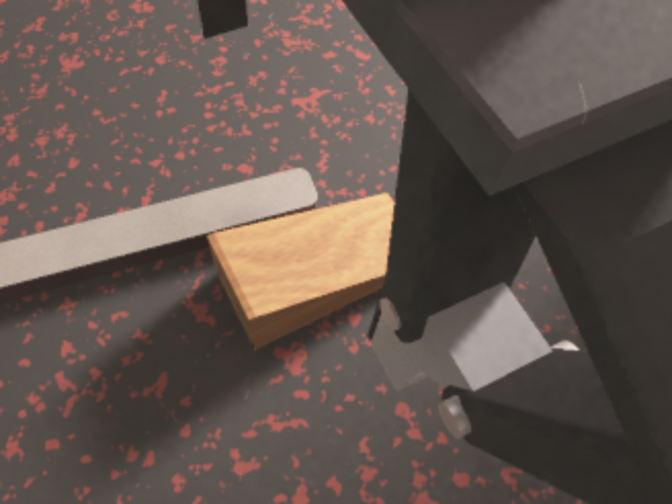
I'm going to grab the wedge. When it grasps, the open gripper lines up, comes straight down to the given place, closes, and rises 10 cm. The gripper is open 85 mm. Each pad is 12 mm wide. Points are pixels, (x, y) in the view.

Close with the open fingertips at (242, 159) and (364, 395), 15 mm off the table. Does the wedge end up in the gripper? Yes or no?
Yes
